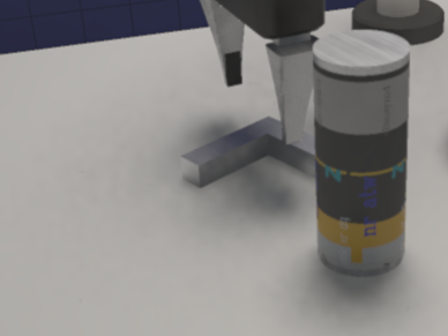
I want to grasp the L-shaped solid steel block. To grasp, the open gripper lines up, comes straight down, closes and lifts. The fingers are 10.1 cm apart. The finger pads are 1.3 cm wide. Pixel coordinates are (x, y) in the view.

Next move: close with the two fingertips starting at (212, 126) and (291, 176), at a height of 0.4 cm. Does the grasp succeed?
Yes.
